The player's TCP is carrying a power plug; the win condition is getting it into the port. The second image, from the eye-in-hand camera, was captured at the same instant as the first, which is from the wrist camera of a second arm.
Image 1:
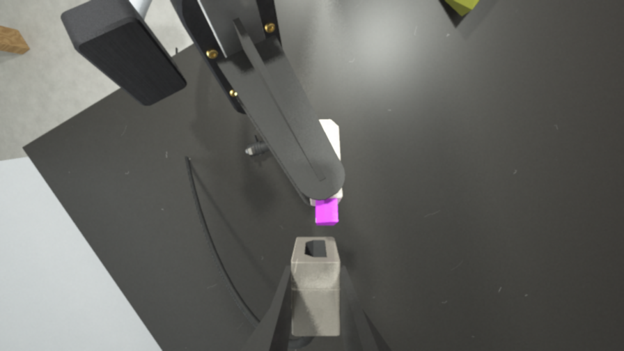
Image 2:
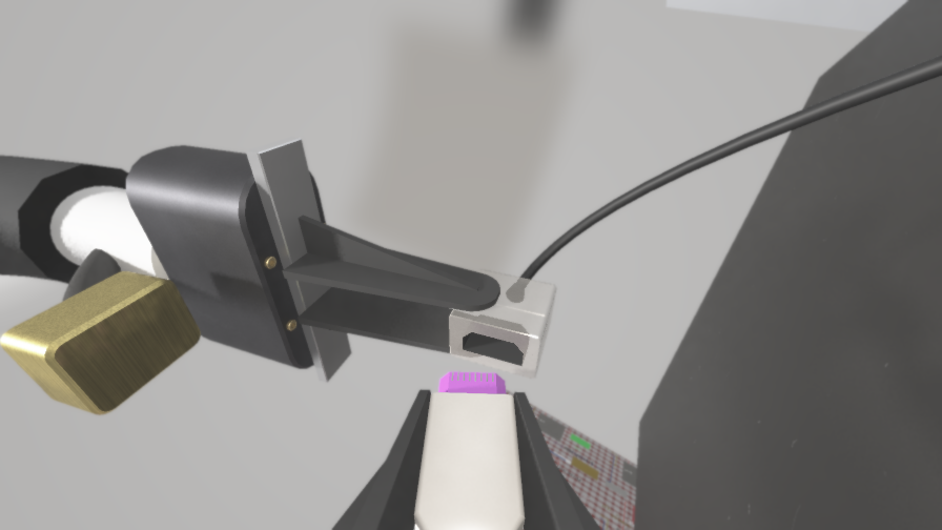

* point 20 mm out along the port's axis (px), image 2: (473, 390)
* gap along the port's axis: 13 mm
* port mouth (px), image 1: (315, 247)
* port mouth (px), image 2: (492, 347)
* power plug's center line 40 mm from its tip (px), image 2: (469, 505)
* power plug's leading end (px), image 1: (326, 224)
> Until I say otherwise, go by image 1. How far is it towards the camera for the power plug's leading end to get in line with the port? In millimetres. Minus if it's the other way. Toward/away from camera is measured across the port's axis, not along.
-3
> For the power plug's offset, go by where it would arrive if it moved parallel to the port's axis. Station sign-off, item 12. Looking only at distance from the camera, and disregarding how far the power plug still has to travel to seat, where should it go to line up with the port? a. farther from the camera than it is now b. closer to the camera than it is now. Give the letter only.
a
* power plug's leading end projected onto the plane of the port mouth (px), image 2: (484, 355)
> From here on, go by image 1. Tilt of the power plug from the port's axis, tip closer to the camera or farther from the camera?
closer
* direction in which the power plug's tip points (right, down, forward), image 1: [0.02, 0.97, -0.26]
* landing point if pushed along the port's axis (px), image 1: (326, 249)
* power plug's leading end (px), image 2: (472, 381)
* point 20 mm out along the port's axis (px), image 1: (315, 207)
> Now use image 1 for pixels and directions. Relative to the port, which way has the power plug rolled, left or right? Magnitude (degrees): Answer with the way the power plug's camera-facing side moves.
0 deg
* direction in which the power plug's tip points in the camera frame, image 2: [0.02, -0.53, 0.85]
